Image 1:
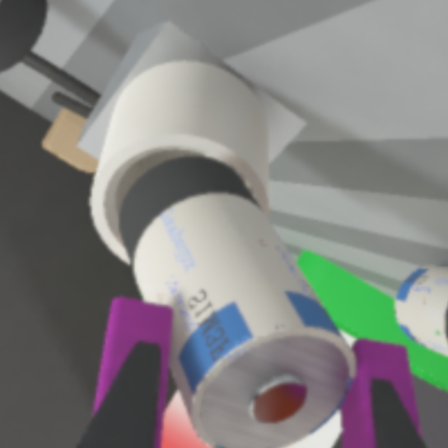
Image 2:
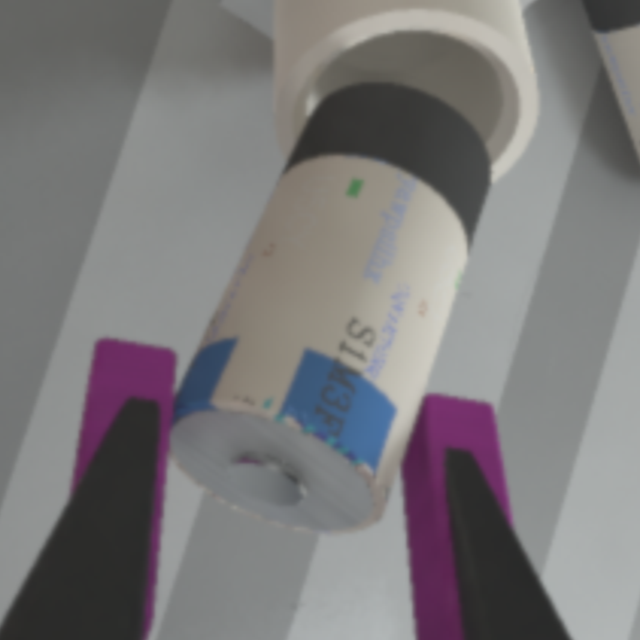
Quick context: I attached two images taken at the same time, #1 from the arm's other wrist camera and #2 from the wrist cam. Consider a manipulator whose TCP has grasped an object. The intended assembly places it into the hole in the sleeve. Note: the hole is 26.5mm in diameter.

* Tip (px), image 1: [185, 215]
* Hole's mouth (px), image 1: [180, 212]
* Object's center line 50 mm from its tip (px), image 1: [276, 396]
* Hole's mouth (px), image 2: [405, 122]
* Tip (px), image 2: [396, 158]
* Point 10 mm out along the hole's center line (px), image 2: [411, 175]
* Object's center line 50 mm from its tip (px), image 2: [270, 474]
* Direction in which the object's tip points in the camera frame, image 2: [0.32, -0.79, 0.53]
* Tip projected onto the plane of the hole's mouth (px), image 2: [394, 136]
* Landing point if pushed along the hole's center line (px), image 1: [186, 202]
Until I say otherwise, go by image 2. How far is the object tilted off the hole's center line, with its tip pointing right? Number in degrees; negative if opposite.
20
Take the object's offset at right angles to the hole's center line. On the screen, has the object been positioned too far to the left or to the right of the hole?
It has been positioned too far to the left.
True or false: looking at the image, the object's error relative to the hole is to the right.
False
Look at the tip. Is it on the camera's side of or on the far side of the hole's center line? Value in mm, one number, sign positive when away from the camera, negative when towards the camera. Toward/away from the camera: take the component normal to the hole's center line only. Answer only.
2.3
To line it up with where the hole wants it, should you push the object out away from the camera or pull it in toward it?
Pull in
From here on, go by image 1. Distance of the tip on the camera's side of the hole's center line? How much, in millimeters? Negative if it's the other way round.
2.7
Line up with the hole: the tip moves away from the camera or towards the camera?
Away
